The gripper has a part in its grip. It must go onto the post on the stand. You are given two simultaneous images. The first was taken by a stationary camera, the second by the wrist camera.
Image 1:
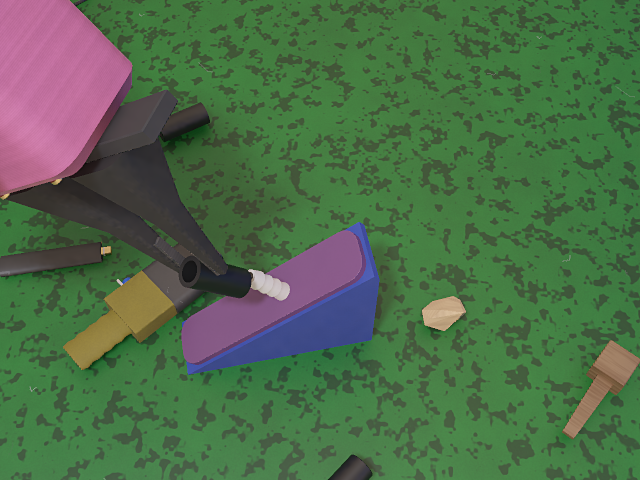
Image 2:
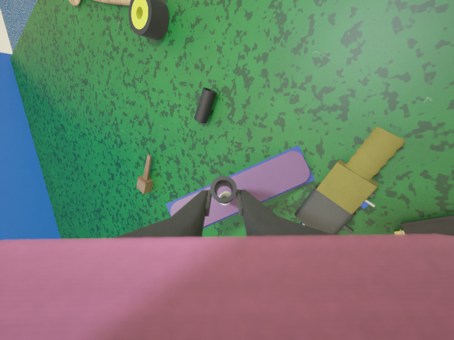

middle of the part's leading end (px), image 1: [241, 283]
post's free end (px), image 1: [249, 276]
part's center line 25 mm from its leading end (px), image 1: [198, 273]
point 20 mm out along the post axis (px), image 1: [218, 263]
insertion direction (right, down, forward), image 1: [0.58, 0.32, 0.75]
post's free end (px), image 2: [224, 199]
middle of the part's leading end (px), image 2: [224, 193]
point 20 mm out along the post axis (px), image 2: [222, 202]
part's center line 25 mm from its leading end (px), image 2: [223, 189]
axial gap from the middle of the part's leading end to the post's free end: 4.1 mm
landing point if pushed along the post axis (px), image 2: [224, 192]
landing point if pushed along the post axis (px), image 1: [247, 285]

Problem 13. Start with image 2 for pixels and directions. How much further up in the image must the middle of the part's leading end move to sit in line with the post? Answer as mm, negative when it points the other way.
-4.2

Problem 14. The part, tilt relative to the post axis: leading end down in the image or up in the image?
down

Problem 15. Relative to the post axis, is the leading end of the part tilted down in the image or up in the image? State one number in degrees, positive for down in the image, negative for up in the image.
7.0
